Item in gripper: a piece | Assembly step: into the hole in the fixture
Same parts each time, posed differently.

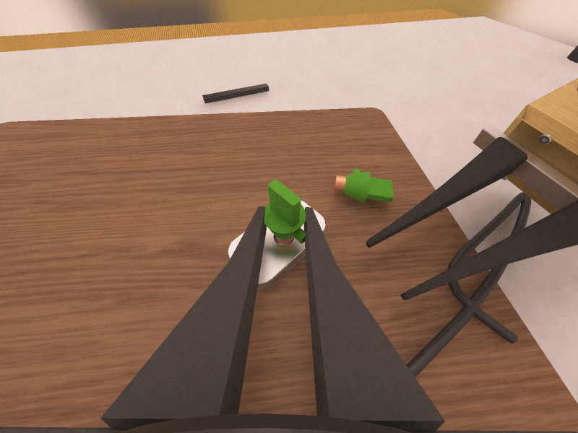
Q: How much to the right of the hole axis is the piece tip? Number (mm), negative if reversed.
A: 0.4
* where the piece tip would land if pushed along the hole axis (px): (284, 235)

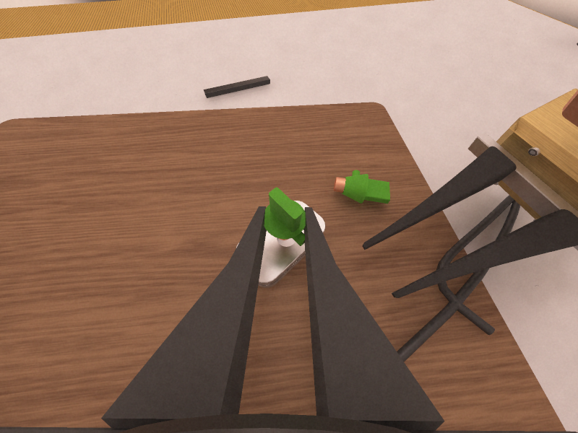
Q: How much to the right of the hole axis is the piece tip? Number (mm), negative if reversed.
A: -1.7
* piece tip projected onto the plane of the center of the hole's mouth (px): (284, 238)

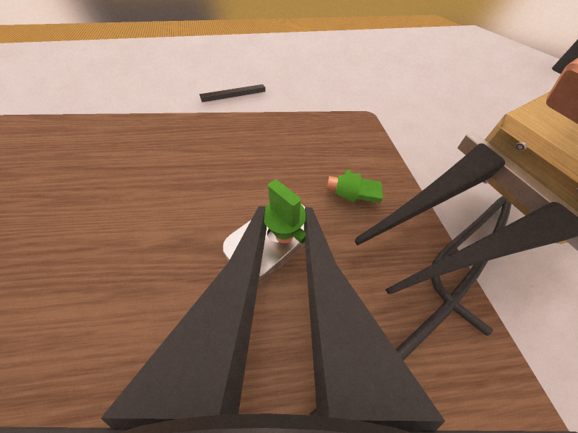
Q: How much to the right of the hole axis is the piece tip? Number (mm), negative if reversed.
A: 5.0
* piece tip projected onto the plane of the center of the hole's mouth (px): (284, 238)

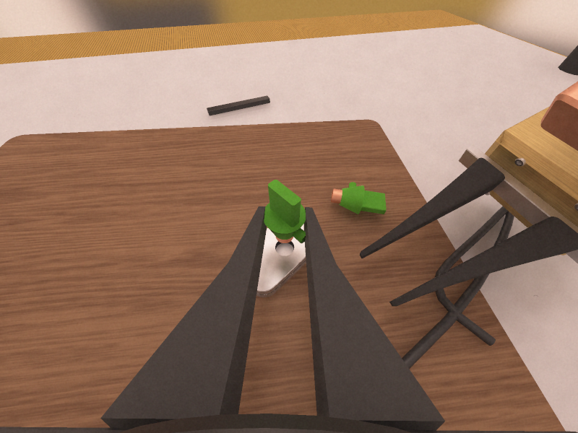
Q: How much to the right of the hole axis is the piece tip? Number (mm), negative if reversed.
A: 0.0
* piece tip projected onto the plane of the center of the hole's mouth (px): (284, 247)
